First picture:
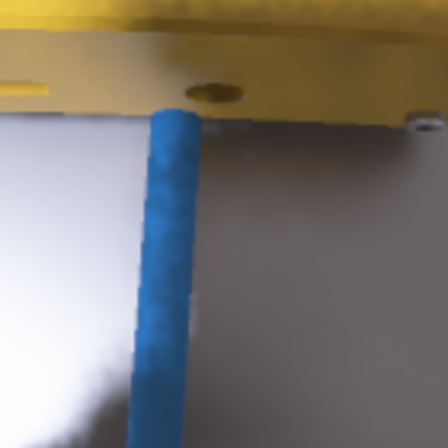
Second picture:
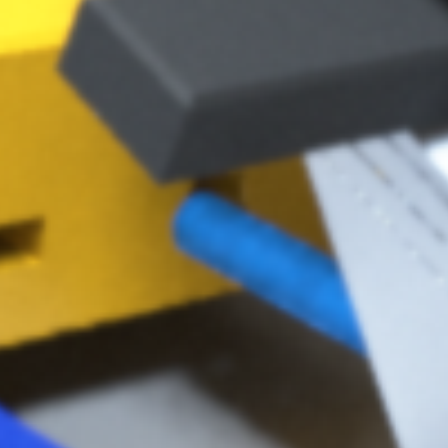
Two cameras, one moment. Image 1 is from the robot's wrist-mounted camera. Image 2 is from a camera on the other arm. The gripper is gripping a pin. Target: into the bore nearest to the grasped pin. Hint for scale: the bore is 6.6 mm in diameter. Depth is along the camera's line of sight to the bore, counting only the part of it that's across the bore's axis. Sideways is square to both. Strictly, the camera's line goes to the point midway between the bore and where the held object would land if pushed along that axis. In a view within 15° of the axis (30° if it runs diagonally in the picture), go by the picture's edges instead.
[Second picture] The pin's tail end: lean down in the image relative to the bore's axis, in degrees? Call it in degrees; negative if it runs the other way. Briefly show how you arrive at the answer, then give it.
Tip at (198, 223)
10 mm back along its center line: (270, 263)
If it were straight, that would be at (273, 268)
The difference has a component of 3.0 px up in the image
At about 12.28 px/mm, that's 3.0 / 12.28 = 0.2 mm
Its tail end leans asin(0.2 / 10) = 1° that way, so its tip points down in the image
Answer: -1
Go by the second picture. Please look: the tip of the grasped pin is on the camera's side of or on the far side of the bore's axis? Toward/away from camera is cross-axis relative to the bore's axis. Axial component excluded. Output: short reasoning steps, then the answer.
The second picture: tip at (198, 223), bore at (215, 202)
The first picture: tip at (176, 117), bore at (216, 94)
Let g be the gap along the axis, d the offset away from the second picture's camera, and s the offset downward in the second picture
s ≈ 2.3 mm
In the second picture it looks -0.4 mm out along the axis: 0.72 g + 0.7 d = -0.4
In the first picture it looks -4.2 mm across the axis (right is positive): 0.81 d - 0.59 s = -4.2
Solving: g = 2.9 mm, d = -3.5 mm
Answer: camera's side
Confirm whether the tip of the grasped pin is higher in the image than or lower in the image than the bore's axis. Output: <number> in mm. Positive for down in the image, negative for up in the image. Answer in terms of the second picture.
2.3
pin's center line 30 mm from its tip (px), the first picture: (157, 400)
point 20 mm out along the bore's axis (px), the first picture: (212, 278)
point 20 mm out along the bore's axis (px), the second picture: (370, 292)
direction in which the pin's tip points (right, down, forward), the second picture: [-0.57, -0.27, 0.77]
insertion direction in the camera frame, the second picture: [-0.60, -0.32, 0.74]
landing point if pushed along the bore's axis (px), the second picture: (177, 211)
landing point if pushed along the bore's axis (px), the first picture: (177, 92)
